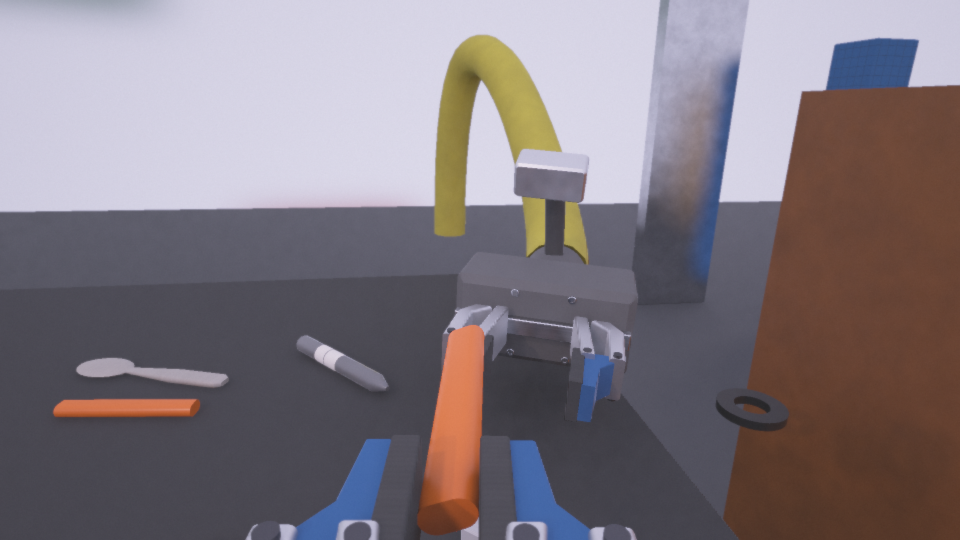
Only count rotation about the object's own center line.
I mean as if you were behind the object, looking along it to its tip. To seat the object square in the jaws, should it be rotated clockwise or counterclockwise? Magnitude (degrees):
clockwise, 20 degrees

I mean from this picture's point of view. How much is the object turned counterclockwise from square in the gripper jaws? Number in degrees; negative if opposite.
20

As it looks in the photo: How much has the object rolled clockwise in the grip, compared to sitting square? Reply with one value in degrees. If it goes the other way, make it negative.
-20

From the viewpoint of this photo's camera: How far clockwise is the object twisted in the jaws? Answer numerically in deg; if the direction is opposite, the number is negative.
-20

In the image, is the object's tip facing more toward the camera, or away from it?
away
